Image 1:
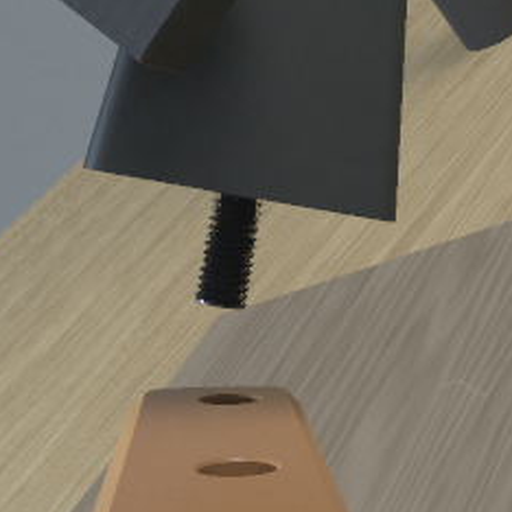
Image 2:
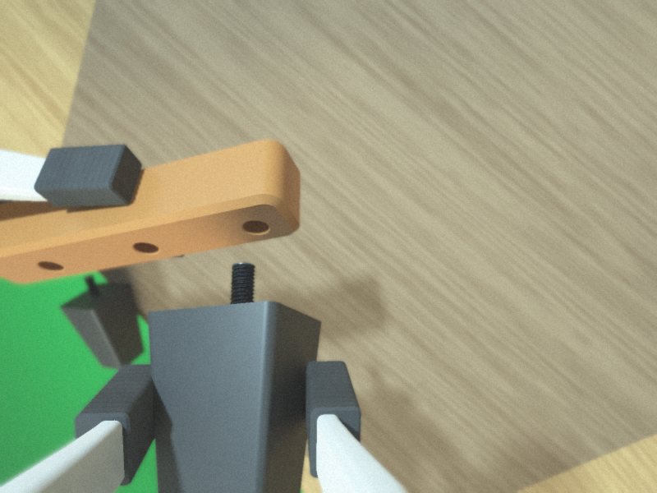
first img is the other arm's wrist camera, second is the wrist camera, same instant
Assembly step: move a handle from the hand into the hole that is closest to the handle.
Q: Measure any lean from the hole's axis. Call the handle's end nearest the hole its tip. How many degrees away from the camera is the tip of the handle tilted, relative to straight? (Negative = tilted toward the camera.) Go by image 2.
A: -9.8°
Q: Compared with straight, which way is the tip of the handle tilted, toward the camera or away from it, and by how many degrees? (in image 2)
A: Toward the camera, 9.8°
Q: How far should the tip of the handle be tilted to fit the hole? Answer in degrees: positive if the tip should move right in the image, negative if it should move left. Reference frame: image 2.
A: +2.2°
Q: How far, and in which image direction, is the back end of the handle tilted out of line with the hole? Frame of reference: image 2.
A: 2.2° to the right
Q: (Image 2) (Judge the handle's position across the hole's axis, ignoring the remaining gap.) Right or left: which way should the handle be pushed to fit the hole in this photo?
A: It should be pushed to the right.
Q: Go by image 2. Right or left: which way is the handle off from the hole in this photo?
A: It's off to the left.
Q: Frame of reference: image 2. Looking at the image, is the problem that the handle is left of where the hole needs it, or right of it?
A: It's left of it.
